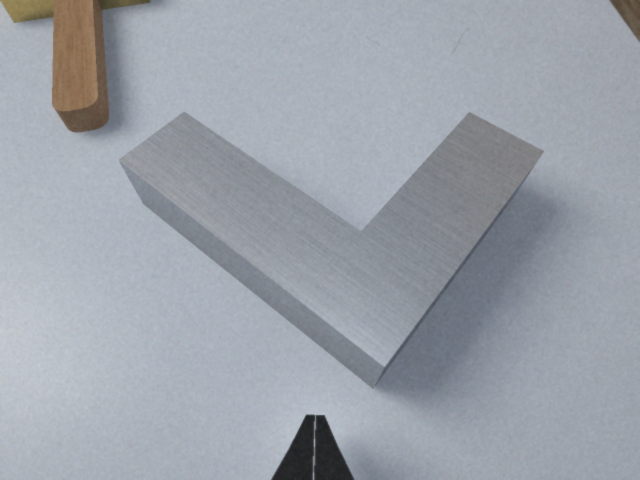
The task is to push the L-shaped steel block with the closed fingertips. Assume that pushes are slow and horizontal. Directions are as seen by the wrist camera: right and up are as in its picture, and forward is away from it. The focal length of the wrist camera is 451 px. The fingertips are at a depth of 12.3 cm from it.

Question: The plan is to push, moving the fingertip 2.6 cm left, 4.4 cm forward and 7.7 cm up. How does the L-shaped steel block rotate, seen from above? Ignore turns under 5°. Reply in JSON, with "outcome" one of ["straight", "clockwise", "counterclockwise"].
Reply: {"outcome": "clockwise"}
